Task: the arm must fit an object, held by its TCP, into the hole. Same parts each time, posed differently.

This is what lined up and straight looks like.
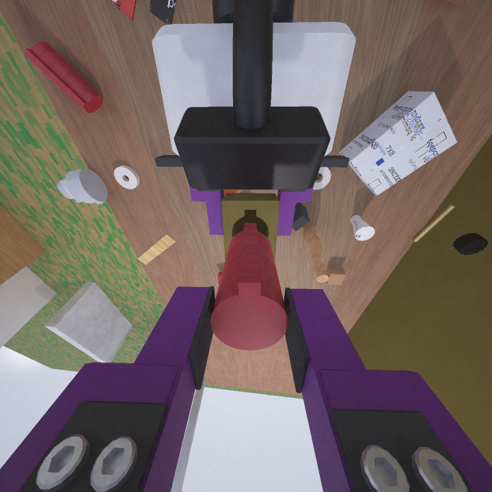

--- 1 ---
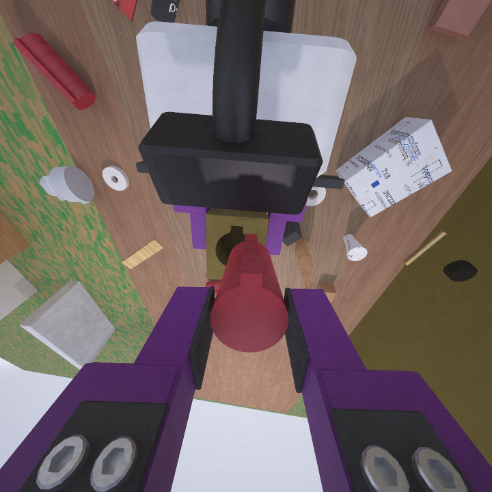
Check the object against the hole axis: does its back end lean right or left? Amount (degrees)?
left, 1°

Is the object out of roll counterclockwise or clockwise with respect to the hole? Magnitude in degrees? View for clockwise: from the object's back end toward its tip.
counterclockwise, 2°

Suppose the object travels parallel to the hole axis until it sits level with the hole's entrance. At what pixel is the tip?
(249, 252)

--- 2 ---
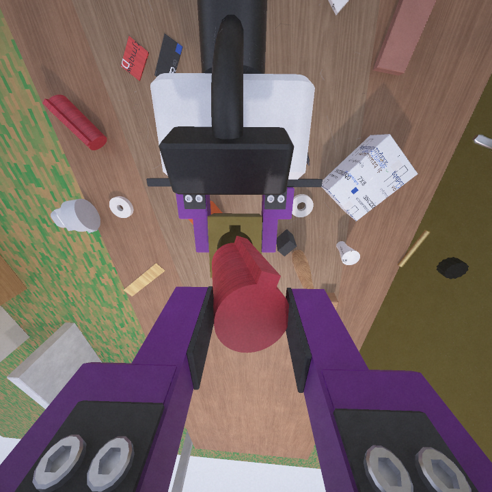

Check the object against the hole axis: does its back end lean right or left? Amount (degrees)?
right, 10°

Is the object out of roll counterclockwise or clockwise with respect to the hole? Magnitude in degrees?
clockwise, 19°

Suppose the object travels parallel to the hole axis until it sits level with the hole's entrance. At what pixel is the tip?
(235, 251)

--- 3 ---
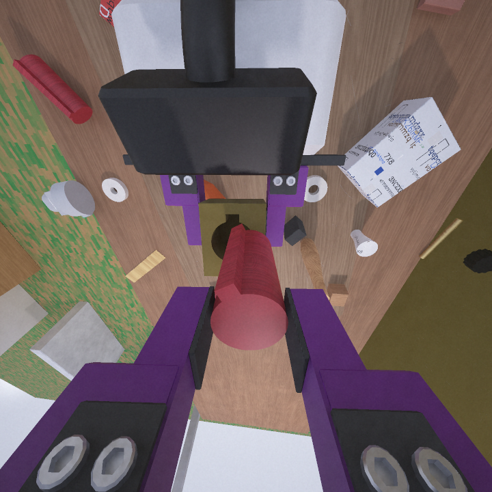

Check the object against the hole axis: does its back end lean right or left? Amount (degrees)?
right, 1°

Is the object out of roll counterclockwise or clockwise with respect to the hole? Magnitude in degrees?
counterclockwise, 27°

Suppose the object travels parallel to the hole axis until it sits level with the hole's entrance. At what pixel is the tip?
(250, 247)

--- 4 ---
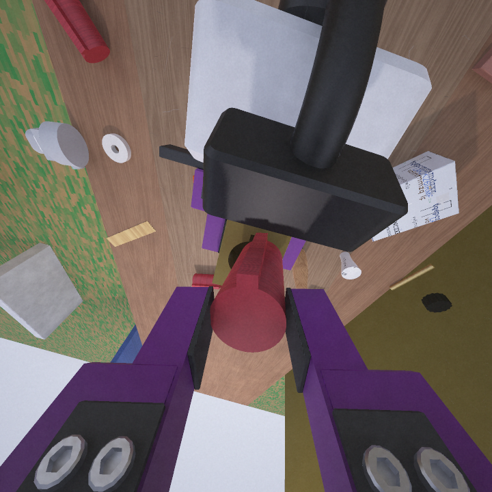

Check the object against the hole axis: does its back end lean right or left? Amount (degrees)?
left, 7°

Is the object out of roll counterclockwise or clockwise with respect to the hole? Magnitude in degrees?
counterclockwise, 15°

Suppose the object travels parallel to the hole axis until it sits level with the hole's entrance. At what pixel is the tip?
(260, 257)

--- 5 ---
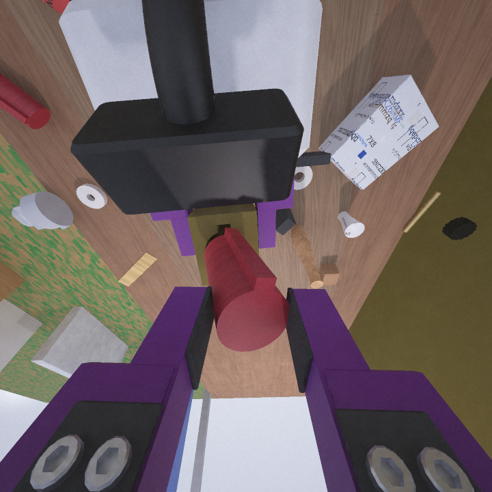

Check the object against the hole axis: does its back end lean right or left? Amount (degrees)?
right, 12°

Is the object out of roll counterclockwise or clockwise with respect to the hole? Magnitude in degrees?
clockwise, 17°

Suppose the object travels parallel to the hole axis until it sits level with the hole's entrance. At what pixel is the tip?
(226, 251)

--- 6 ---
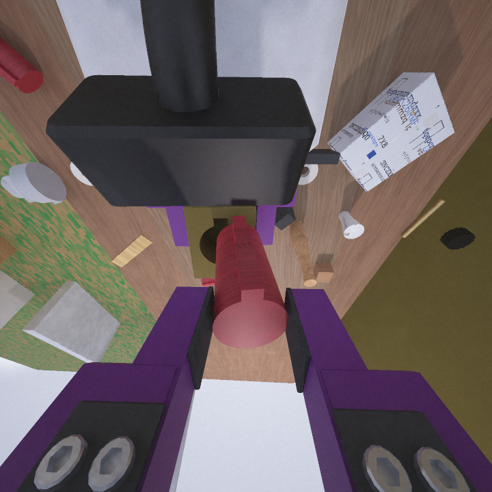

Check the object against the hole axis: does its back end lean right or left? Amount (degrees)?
right, 5°

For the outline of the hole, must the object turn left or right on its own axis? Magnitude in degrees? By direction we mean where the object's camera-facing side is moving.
0°

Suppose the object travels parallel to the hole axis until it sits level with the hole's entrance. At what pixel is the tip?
(238, 241)

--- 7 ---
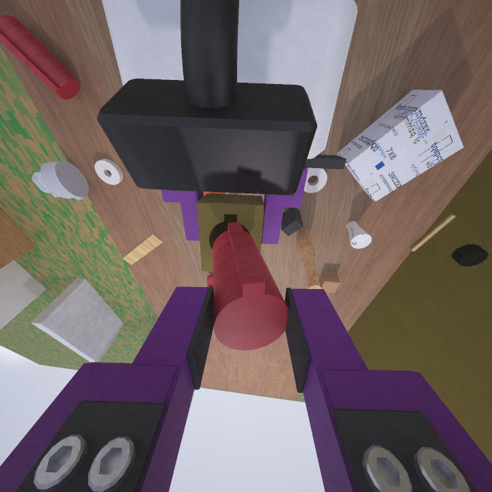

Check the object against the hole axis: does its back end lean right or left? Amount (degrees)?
right, 11°

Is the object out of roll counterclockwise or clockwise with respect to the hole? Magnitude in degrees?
counterclockwise, 2°

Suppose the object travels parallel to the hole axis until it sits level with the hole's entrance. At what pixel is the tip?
(235, 243)
